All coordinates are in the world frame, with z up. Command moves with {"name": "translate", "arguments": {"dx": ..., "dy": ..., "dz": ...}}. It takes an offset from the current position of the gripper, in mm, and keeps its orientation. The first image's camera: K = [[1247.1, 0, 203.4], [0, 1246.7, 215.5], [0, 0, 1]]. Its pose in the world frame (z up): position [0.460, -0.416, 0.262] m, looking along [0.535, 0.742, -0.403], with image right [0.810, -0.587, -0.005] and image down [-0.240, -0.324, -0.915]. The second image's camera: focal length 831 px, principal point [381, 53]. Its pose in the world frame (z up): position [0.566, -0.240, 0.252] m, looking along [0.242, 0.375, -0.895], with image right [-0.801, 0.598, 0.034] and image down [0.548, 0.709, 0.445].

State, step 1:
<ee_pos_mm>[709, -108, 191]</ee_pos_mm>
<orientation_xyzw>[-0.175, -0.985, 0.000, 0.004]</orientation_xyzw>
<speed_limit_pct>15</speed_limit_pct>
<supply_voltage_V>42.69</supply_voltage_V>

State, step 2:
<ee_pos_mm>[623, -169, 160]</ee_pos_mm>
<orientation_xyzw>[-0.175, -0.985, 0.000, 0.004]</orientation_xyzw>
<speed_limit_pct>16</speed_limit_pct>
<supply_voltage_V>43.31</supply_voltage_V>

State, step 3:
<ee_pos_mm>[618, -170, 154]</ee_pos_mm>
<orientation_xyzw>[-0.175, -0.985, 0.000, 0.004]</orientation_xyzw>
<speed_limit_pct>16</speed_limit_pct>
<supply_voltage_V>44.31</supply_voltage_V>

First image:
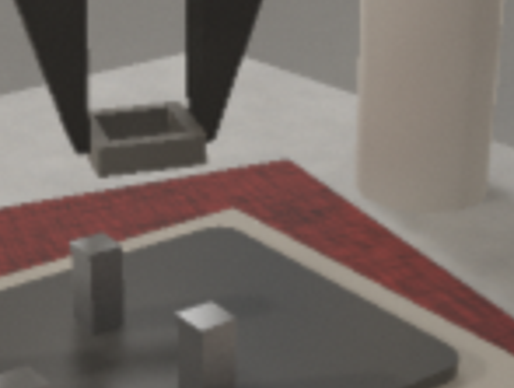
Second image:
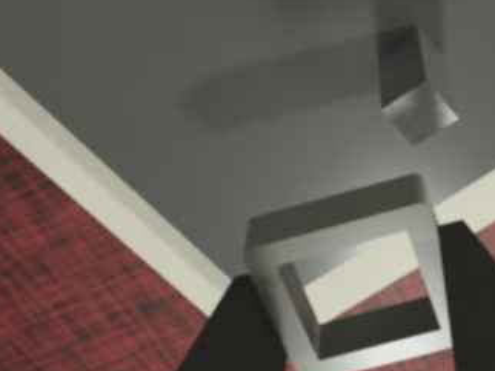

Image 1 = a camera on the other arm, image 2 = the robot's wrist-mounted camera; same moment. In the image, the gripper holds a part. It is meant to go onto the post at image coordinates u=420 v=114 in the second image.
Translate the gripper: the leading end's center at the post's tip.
{"name": "translate", "arguments": {"dx": -18, "dy": -7, "dz": -18}}

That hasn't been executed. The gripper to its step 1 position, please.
{"name": "translate", "arguments": {"dx": 91, "dy": 62, "dz": 37}}

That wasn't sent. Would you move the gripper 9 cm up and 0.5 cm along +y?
{"name": "translate", "arguments": {"dx": 0, "dy": 5, "dz": 90}}
